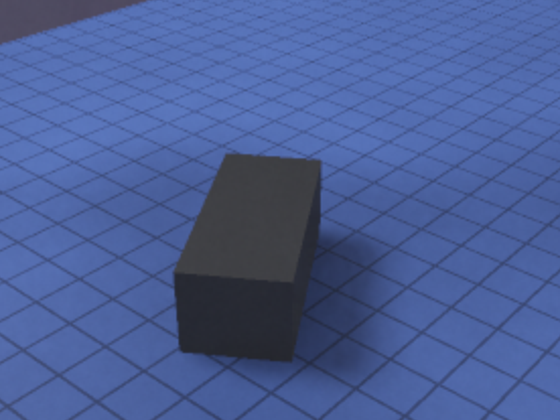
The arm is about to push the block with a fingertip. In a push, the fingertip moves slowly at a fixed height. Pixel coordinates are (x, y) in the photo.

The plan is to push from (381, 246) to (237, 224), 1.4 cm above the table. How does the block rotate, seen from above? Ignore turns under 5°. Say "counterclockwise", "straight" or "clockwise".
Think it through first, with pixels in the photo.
In the photo, it goes mostly left.
The center of mass is at (256, 248). Projected to the push's height, it's at (256, 240).
The push's line passes above the center of mass.
Pushing left, above the center of mass, turns it counterclockwise.
Answer: counterclockwise
